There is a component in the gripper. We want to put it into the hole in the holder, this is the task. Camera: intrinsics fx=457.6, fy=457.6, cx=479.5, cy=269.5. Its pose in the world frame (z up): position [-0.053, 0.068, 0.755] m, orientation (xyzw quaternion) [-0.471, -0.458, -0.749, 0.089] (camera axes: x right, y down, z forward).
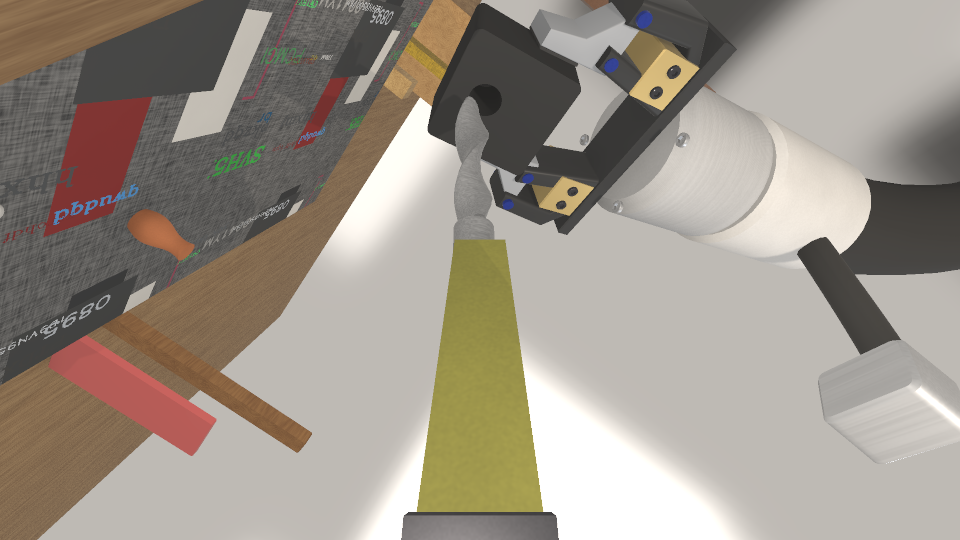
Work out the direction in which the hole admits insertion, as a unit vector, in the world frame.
[0.00, 0.95, -0.32]

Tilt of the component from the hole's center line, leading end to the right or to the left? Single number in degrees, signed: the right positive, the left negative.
-4

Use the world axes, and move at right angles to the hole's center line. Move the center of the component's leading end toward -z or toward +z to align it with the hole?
+z

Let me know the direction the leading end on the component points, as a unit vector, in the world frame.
[-0.10, 0.89, -0.44]

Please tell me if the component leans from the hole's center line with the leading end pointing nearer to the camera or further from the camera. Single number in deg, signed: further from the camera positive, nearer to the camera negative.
-9
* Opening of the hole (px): (485, 100)
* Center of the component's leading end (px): (471, 110)
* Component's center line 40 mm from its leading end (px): (473, 211)
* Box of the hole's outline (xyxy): [468, 84, 501, 115]
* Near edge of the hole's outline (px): (486, 84)
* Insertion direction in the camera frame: [0.03, -0.73, 0.68]
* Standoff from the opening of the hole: 7 mm
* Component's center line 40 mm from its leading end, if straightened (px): (464, 192)
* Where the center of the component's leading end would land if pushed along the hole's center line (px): (472, 99)
